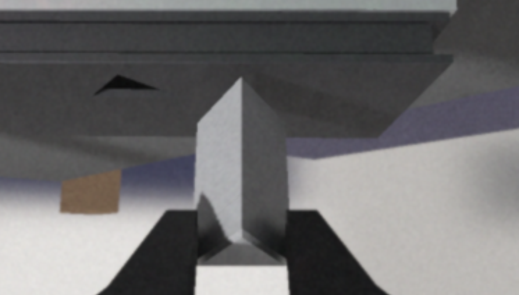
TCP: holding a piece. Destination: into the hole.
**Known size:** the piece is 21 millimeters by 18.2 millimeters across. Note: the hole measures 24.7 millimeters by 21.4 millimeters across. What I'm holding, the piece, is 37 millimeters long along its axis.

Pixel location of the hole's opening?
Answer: (130, 90)

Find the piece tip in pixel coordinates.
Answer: (241, 105)

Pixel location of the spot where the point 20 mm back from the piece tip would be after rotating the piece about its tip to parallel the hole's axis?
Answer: (239, 192)

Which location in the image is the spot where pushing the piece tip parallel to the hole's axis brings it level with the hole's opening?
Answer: (241, 80)

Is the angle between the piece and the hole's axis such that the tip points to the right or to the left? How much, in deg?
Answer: 1.1° right

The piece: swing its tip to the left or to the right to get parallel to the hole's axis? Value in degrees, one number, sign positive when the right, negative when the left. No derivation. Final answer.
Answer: -1.1

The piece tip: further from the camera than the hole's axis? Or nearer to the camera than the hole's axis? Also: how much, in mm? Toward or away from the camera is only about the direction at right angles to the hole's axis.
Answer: 13.3 mm nearer

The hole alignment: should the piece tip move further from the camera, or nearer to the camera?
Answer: Further

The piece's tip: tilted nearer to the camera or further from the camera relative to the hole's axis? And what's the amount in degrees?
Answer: 21.0° further

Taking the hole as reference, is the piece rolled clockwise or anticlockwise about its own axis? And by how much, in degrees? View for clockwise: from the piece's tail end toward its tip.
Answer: 1.8° clockwise

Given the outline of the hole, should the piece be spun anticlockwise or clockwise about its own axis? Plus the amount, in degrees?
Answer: 1.8° anticlockwise
